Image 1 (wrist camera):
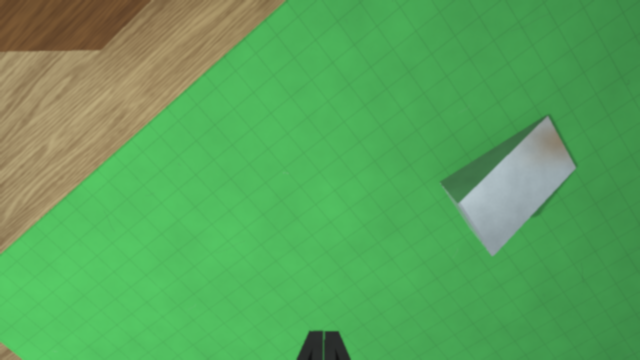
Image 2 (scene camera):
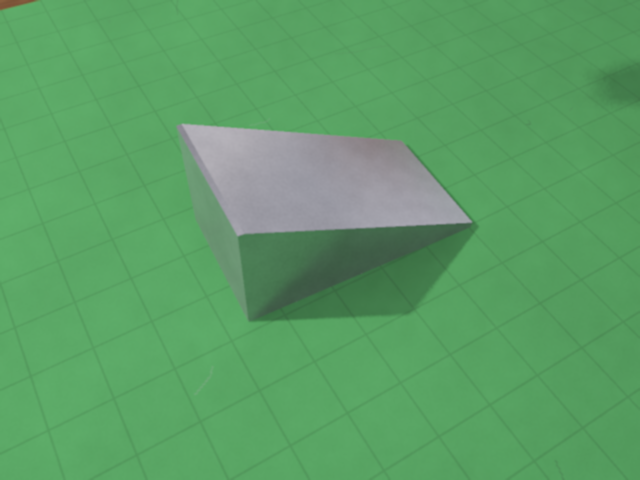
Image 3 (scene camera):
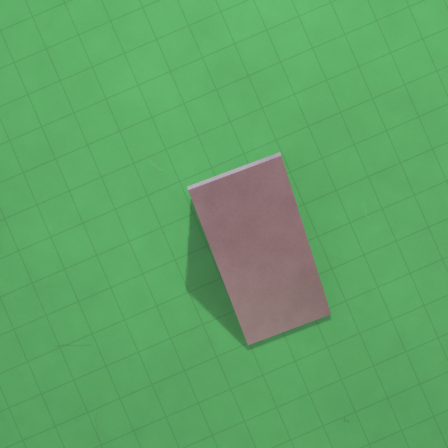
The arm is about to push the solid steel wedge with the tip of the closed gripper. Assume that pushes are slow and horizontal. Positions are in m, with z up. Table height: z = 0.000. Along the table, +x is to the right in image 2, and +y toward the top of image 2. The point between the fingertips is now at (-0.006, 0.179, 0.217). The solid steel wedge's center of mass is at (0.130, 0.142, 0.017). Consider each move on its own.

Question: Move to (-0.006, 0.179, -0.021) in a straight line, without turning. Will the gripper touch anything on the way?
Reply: Yes.

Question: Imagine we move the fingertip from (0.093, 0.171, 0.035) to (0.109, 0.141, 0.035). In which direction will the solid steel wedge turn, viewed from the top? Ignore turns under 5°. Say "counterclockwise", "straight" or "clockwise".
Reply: counterclockwise

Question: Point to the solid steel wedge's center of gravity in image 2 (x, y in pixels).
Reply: (301, 208)

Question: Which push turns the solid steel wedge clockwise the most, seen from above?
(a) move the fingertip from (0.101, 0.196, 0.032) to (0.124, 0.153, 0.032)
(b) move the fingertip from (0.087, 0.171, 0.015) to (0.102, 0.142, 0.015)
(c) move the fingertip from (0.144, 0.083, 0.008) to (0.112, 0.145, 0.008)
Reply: (c)

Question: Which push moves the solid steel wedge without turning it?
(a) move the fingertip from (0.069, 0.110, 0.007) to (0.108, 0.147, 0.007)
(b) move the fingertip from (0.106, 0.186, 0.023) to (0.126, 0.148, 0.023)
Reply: (b)

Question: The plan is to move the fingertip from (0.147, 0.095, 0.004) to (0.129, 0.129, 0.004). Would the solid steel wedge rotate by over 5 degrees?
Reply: Yes
